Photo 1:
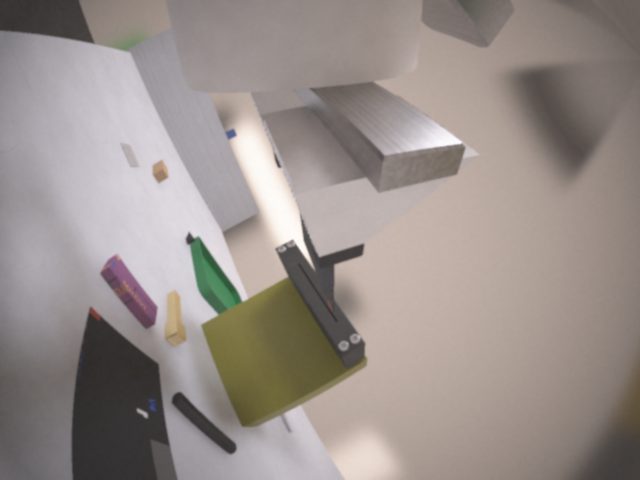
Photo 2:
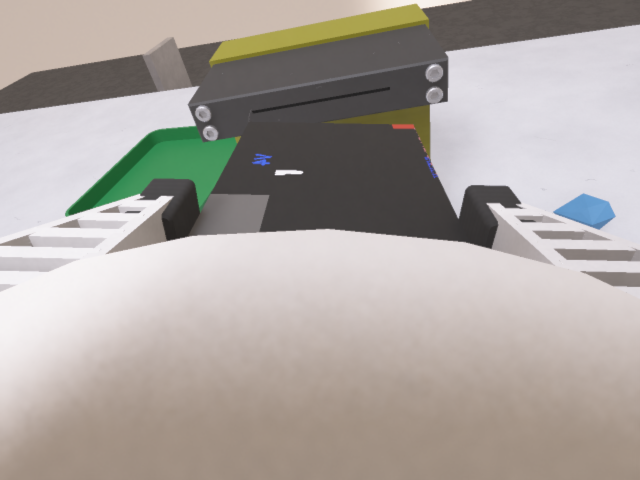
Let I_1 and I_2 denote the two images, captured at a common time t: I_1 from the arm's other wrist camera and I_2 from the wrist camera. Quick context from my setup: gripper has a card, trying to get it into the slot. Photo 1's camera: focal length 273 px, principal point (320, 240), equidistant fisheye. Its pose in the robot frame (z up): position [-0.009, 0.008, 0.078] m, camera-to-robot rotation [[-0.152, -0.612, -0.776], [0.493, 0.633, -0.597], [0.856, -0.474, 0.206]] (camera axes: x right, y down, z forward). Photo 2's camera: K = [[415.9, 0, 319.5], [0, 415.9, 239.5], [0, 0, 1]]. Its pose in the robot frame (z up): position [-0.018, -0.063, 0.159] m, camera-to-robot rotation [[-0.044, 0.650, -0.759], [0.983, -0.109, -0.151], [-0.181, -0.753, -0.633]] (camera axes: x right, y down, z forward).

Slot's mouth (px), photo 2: (319, 100)
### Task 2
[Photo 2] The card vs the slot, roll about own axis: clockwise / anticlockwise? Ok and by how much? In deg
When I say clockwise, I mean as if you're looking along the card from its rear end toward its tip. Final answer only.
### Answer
11° clockwise
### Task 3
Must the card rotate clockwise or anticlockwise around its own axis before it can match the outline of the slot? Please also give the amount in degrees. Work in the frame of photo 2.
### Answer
11° anticlockwise
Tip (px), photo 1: (317, 273)
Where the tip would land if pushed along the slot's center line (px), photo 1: (323, 294)
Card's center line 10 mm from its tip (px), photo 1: (316, 264)
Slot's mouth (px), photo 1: (316, 291)
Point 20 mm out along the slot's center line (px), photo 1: (311, 277)
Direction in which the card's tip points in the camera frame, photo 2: [0.03, -0.56, 0.83]
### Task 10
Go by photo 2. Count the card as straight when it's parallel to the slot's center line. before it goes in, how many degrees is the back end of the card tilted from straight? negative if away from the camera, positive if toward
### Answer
+6°
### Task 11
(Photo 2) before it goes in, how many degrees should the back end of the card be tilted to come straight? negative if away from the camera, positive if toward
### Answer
-6°
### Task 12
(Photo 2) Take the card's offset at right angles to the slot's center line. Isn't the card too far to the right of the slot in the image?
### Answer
Yes
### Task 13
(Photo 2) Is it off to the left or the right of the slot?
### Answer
right
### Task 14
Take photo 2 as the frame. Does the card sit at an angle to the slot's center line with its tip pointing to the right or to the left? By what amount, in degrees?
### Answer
1° right
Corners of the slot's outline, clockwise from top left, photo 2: (254, 110), (386, 87), (387, 90), (255, 113)
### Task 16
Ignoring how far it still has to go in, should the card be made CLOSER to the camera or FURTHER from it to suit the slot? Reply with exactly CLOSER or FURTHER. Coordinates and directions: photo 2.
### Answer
FURTHER
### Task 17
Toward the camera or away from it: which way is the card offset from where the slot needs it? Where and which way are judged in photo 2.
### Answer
Toward
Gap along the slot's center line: 28.7 mm
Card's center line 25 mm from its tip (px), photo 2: (330, 153)
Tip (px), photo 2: (330, 124)
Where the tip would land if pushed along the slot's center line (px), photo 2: (330, 91)
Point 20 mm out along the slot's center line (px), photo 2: (318, 122)
